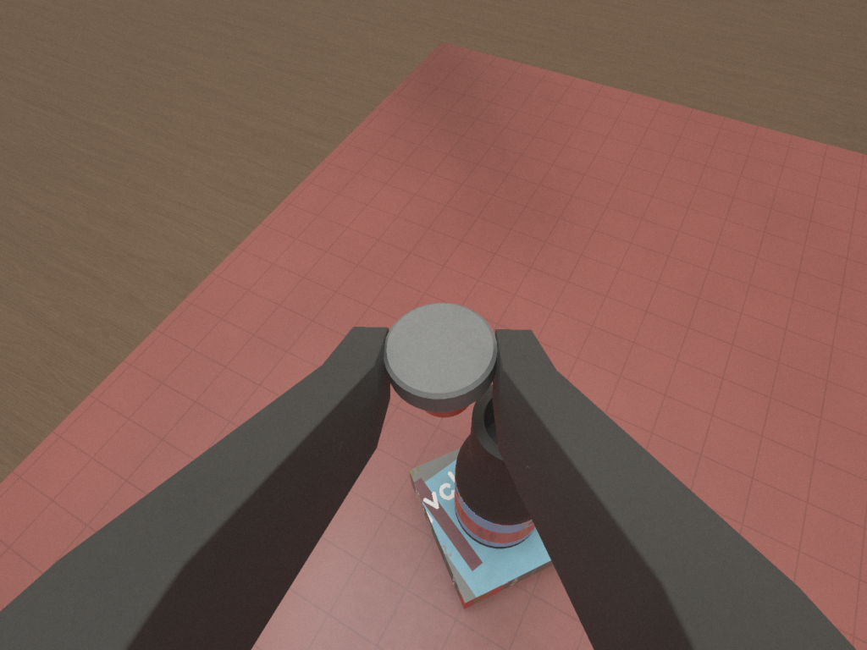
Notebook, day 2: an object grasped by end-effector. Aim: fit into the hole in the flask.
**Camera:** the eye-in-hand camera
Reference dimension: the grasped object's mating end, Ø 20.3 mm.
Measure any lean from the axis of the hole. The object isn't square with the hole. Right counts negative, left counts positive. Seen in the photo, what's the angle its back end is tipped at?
3°

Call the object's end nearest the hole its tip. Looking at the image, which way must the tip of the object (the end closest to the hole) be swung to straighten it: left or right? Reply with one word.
left

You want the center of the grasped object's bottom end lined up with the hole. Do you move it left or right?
right

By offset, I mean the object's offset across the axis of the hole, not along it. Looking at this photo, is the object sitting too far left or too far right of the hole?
It's sitting too far left.

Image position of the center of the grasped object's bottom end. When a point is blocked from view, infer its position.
(444, 391)

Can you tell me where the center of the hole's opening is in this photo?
(518, 419)

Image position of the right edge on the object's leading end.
(473, 394)

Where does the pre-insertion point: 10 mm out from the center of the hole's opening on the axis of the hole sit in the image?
(522, 404)

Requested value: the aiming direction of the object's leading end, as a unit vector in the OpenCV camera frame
[0.07, 0.58, 0.81]

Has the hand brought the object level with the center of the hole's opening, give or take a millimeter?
no

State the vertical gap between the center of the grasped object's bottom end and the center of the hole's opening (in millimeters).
12.6 mm

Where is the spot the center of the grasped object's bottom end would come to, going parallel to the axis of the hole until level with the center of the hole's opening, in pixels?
(445, 410)

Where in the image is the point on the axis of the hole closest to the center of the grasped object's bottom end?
(523, 400)
